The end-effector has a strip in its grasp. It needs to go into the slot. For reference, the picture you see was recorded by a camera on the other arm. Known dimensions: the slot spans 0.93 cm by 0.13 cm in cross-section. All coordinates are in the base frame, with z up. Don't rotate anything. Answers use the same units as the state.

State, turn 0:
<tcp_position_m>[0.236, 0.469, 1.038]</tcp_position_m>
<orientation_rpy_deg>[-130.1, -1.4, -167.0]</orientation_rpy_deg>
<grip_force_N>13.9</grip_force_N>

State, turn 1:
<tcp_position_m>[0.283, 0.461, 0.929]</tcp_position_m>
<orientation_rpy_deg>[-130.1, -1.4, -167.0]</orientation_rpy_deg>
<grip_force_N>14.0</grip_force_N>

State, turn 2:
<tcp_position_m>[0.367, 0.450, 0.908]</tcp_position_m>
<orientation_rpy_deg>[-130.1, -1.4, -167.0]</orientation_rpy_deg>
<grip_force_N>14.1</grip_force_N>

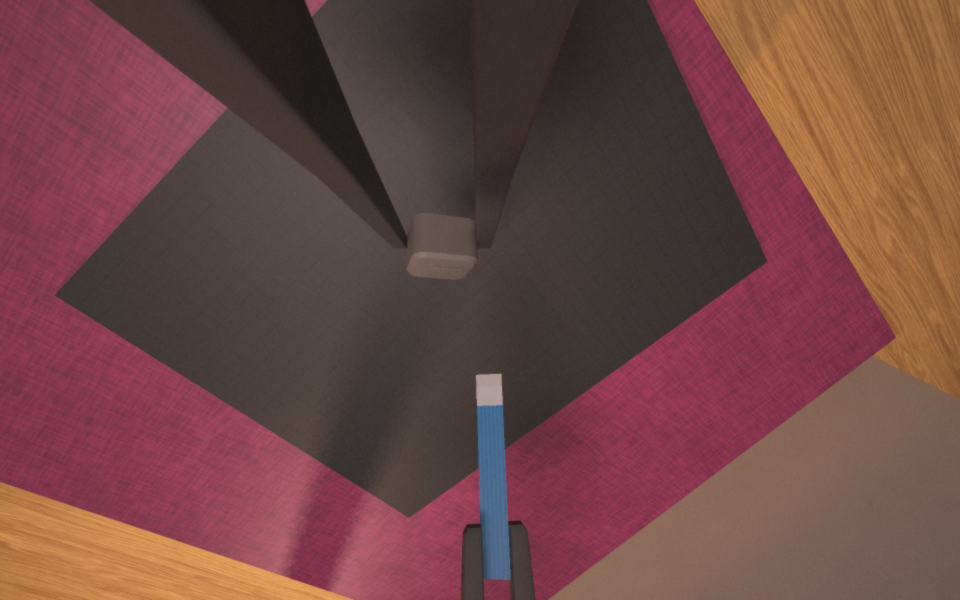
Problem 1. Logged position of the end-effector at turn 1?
[0.283, 0.461, 0.929]

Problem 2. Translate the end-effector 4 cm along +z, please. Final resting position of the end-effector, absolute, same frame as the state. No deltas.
[0.367, 0.450, 0.948]
